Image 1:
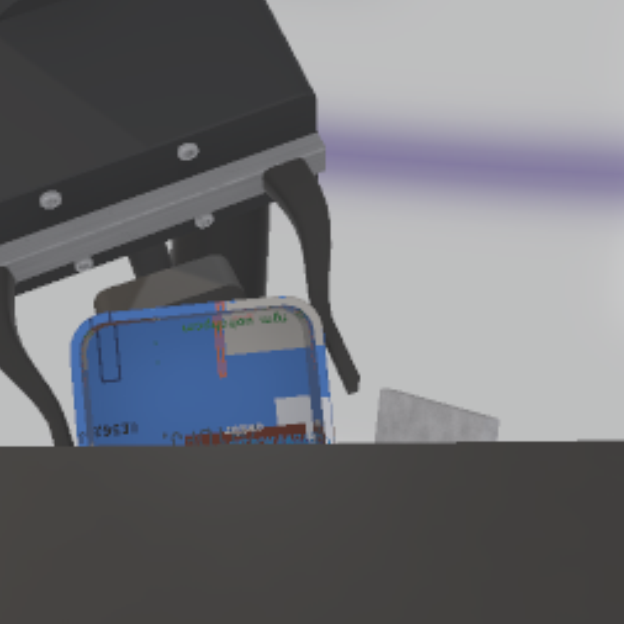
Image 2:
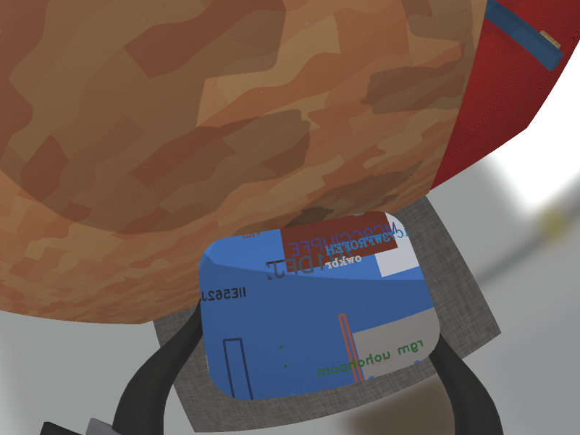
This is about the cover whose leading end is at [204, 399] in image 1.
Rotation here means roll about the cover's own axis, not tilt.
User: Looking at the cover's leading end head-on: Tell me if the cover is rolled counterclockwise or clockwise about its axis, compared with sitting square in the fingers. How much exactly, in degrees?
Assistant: Clockwise, 15°
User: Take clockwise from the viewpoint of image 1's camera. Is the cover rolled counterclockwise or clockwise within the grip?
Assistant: Clockwise
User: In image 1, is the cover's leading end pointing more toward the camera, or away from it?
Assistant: Toward
